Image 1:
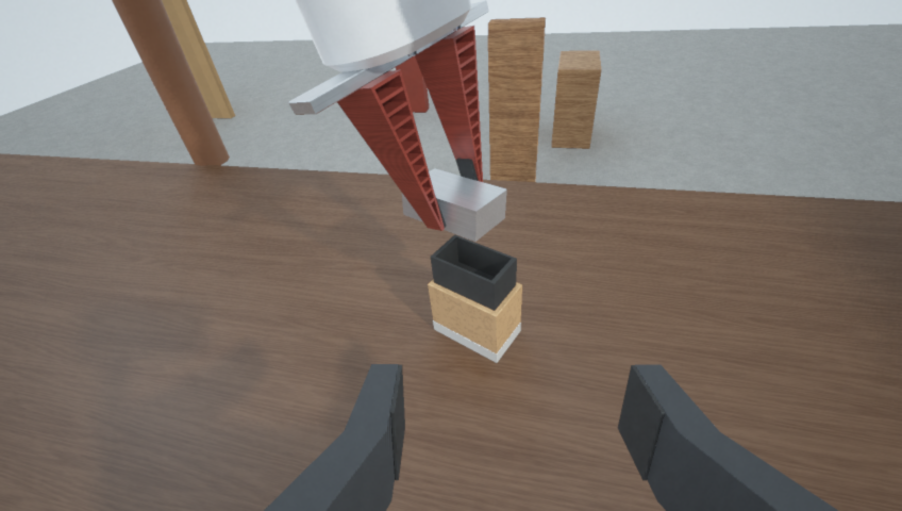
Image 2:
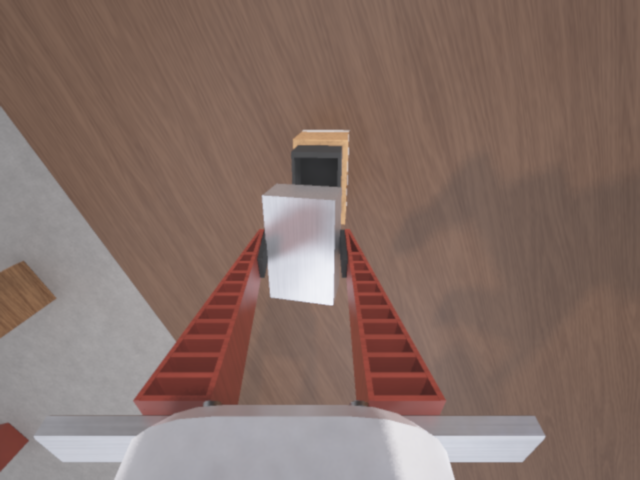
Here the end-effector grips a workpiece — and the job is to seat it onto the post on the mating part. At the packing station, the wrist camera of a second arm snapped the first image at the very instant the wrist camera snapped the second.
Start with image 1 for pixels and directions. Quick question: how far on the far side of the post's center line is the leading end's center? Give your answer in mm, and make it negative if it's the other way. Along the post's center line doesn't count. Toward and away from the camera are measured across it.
+9.0
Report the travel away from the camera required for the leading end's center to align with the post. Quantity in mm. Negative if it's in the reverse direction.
-9.0
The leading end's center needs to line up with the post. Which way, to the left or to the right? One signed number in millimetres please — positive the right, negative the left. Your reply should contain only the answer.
+10.7
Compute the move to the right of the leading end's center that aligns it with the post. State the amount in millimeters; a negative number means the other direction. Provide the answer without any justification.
+10.7
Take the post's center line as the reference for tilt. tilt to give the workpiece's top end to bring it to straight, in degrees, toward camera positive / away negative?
+5.3°
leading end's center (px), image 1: (453, 216)
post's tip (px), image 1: (472, 257)
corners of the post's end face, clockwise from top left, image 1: (430, 256), (454, 234), (517, 258), (494, 284)
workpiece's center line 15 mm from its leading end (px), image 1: (453, 195)
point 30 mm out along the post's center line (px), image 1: (470, 220)
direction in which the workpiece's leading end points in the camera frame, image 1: [0.01, 0.82, 0.57]
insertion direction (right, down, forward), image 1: [0.08, 0.76, 0.64]
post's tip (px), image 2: (316, 195)
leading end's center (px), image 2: (309, 236)
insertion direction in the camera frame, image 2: [0.10, -0.43, 0.90]
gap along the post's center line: 27.6 mm
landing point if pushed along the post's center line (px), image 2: (315, 217)
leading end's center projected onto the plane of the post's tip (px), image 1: (456, 250)
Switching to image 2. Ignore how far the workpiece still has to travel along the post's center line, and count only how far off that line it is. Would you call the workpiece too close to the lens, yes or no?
No
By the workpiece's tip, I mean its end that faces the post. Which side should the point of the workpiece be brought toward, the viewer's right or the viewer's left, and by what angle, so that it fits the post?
The viewer's left, 6.1°
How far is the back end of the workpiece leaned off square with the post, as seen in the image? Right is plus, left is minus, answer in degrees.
-6.1°
